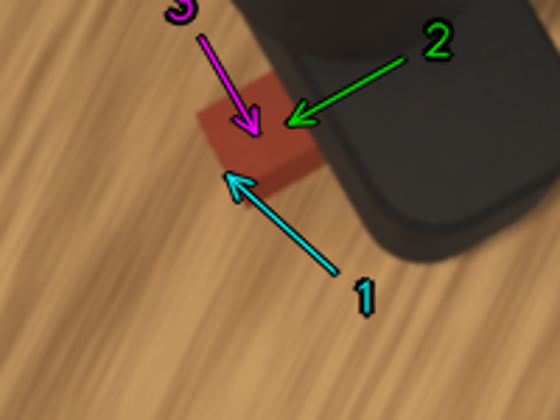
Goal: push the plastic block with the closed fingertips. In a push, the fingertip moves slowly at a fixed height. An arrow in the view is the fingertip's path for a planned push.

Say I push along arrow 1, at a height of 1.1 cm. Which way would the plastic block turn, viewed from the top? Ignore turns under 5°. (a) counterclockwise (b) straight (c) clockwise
c
